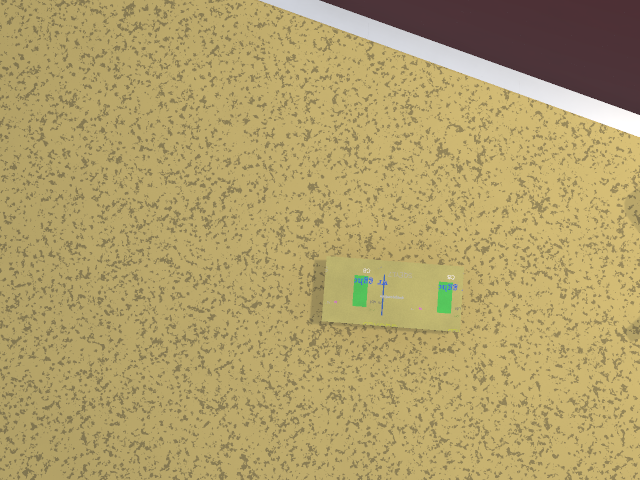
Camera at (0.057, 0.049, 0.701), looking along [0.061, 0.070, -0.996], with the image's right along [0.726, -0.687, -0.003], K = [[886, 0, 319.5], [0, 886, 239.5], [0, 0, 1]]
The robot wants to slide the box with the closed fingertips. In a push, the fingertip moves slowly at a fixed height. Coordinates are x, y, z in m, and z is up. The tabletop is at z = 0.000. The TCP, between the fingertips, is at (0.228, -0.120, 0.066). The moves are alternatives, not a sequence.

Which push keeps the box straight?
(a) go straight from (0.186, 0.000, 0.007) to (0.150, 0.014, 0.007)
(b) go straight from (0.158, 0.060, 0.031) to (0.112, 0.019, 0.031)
(a)

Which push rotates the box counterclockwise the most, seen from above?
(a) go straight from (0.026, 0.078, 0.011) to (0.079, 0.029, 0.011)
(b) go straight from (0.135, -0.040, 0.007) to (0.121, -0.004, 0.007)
(a)

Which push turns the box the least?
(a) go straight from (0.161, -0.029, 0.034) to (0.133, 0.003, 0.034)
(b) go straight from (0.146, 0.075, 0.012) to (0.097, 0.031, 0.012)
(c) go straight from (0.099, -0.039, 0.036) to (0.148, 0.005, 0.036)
(a)

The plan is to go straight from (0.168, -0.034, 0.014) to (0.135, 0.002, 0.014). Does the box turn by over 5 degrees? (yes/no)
no

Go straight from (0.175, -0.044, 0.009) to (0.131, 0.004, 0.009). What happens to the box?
It slides along with almost no turn.

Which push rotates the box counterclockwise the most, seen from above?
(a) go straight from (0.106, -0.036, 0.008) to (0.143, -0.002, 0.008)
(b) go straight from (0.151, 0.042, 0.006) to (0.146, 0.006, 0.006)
(a)
